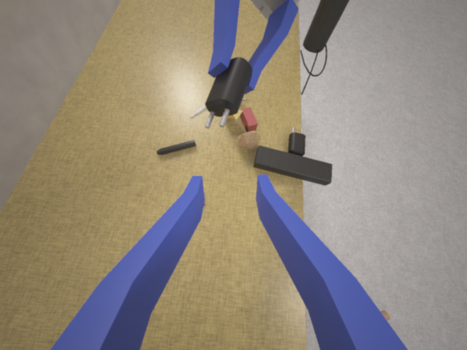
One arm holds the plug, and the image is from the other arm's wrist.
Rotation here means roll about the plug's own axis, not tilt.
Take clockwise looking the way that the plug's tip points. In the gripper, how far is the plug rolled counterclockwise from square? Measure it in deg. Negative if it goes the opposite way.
13

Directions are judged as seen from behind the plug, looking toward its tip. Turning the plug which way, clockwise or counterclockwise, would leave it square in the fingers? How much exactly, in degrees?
clockwise, 13°
